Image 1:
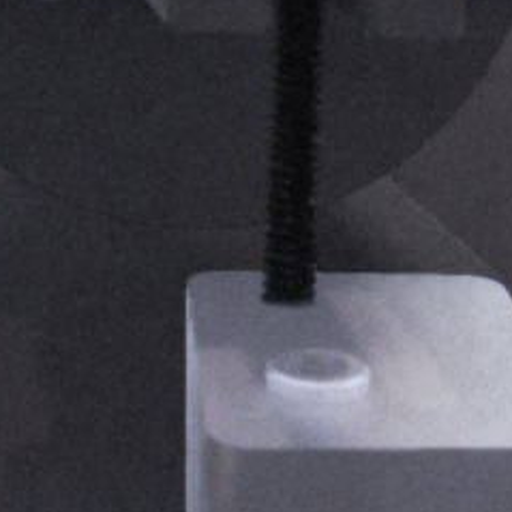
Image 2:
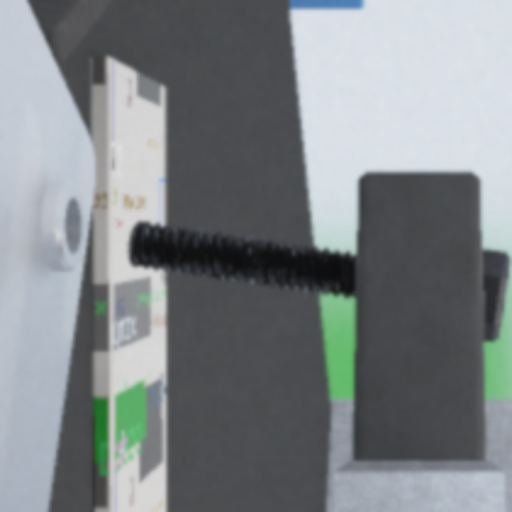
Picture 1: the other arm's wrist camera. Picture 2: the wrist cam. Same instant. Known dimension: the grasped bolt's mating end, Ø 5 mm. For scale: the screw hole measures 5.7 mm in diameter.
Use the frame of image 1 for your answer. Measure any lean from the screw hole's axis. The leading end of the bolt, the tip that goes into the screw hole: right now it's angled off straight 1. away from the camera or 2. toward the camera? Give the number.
2
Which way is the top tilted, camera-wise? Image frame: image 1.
Away from the camera.
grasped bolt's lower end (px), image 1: [288, 302]
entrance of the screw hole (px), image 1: [318, 365]
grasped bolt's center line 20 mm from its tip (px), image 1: [298, 66]
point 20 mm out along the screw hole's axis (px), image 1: [327, 141]
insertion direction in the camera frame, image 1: [-0.09, 0.90, 0.42]
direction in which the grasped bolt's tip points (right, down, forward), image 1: [-0.08, 0.96, 0.25]
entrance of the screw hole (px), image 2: [73, 225]
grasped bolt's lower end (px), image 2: [135, 243]
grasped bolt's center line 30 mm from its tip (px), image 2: [431, 287]
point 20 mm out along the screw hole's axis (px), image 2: [277, 225]
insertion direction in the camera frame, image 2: [-1.00, 0.00, 0.00]
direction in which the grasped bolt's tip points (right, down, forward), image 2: [-0.98, -0.14, 0.10]
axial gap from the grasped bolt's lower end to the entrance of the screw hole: 5.6 mm
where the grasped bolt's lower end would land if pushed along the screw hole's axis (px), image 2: [80, 243]
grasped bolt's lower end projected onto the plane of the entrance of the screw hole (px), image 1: [286, 362]
